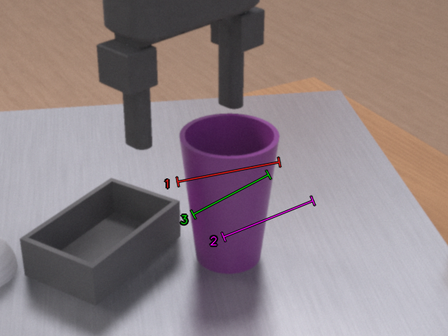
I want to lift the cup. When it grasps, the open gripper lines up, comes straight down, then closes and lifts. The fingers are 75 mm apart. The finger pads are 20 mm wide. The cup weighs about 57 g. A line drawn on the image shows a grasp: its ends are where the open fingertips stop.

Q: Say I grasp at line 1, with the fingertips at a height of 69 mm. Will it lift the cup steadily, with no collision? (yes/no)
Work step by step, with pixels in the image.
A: Open fingertips: (177, 181) and (279, 162)
Way in: clear.
The fingers overlap it by 28 mm from their tips.
Width at the pads: 66 mm
Once gripped, the pads press on it head-on.
Weight: about 57 g
Center of mass: (228, 199), 1 mm horizontally from the middle of where it's gripped
The pads can hold that.
Answer: yes
